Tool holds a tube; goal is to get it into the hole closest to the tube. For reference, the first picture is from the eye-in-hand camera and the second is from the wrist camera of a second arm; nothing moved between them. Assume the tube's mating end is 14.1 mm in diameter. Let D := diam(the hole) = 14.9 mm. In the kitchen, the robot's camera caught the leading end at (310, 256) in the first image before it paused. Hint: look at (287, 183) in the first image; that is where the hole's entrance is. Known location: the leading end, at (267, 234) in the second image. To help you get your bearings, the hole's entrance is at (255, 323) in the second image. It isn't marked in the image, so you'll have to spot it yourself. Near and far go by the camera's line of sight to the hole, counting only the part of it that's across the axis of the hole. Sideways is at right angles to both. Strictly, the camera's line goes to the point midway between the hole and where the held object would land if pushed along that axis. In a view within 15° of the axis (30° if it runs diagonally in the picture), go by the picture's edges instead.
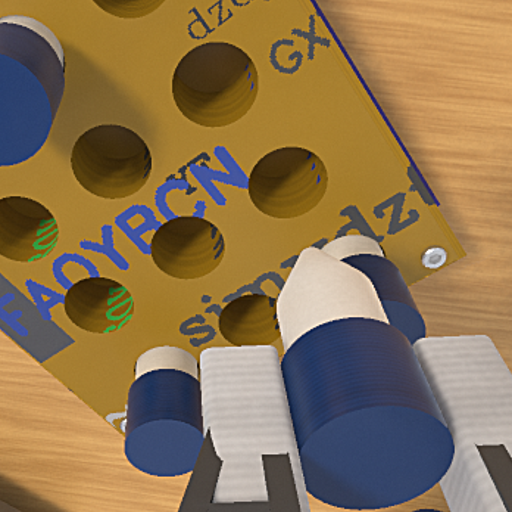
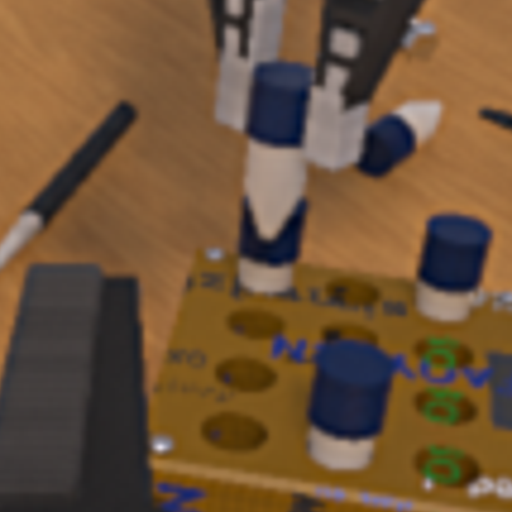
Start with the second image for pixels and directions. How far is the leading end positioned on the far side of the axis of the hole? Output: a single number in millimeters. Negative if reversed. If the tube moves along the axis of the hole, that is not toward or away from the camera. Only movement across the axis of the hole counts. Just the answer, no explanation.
0.0

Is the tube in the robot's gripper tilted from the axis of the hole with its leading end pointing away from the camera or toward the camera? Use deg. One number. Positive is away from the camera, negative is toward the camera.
0
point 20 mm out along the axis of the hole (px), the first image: (304, 239)
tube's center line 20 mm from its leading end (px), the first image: (336, 338)
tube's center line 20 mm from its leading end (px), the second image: (277, 158)
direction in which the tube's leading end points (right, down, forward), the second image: [-0.08, 0.85, 0.52]
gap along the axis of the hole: 25.2 mm
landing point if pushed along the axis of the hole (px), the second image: (255, 323)
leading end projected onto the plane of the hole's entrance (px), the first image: (288, 183)
